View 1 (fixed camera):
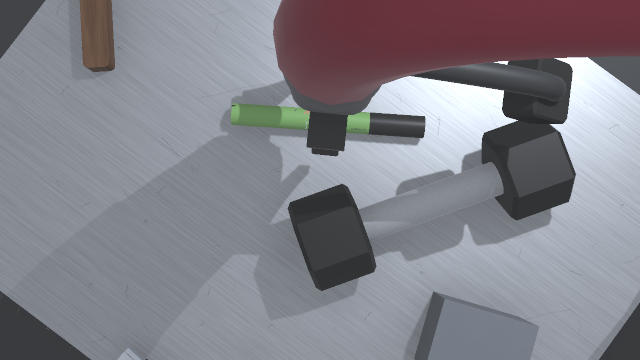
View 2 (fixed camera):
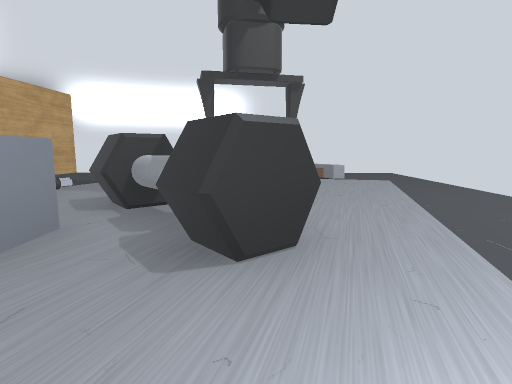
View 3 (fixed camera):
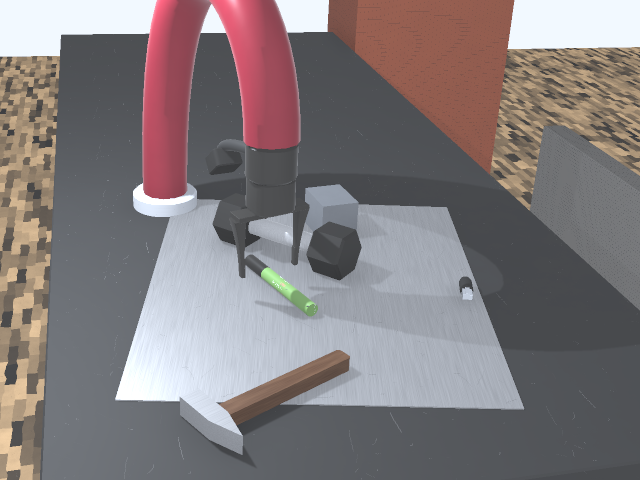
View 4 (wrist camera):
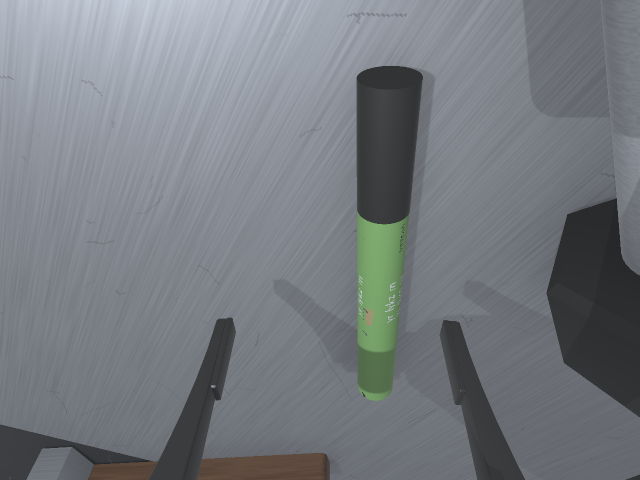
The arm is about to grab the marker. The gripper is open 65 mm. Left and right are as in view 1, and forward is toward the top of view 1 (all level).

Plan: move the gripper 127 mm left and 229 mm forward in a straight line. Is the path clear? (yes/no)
yes
